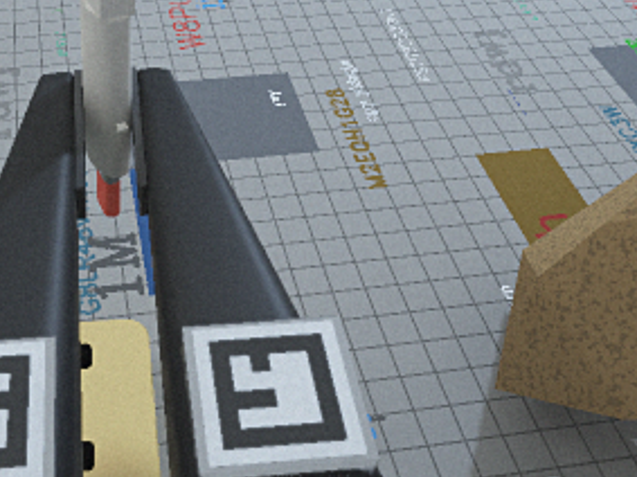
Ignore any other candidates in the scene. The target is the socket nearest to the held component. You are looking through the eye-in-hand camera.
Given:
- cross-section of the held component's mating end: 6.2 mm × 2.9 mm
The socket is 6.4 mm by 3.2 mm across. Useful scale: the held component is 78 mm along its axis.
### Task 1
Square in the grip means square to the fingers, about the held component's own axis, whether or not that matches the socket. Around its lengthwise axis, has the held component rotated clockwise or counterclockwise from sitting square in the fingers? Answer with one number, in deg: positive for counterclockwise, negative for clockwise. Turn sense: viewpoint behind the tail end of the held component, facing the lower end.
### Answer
18

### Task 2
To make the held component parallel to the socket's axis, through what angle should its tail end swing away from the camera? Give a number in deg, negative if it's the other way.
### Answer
-2

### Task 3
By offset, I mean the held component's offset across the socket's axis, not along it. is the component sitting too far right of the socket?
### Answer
yes

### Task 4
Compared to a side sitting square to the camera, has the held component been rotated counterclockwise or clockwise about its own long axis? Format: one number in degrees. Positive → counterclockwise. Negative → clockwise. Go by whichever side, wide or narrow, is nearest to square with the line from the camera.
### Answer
19
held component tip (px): (108, 206)
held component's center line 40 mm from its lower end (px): (105, 19)
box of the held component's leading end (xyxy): [97, 194, 120, 218]
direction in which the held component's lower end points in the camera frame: [-0.03, 0.78, 0.62]
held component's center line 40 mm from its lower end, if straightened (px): (100, 24)
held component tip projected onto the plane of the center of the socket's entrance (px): (115, 354)
